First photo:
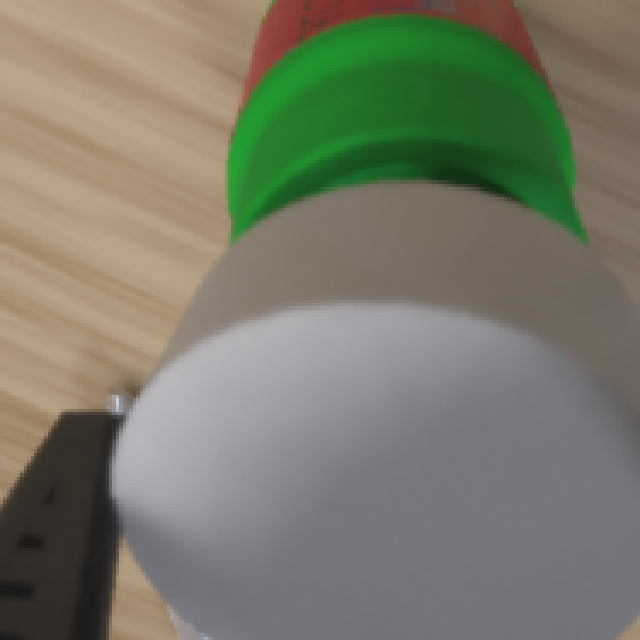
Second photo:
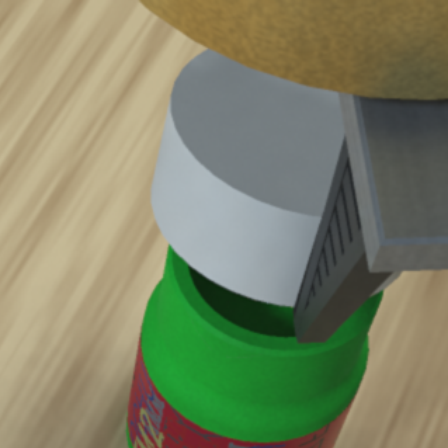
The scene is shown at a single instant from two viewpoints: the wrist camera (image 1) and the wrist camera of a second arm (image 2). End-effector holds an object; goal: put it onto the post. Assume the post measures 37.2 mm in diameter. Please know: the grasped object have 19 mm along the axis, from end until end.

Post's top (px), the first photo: (409, 296)
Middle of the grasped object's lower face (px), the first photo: (412, 395)
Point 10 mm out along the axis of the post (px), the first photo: (413, 360)
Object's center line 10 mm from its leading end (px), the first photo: (400, 468)
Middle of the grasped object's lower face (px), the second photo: (282, 211)
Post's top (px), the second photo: (276, 263)
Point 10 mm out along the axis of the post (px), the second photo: (287, 225)
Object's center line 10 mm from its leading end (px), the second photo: (297, 164)
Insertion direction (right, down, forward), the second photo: [-0.05, 0.52, 0.85]
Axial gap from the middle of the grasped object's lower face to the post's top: 13 mm
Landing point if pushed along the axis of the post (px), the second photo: (268, 262)
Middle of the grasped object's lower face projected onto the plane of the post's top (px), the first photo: (407, 308)
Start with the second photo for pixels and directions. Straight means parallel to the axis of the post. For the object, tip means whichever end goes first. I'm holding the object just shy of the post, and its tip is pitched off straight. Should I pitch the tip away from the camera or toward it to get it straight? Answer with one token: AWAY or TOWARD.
AWAY
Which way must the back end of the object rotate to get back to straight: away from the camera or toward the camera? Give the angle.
Toward the camera, 9°
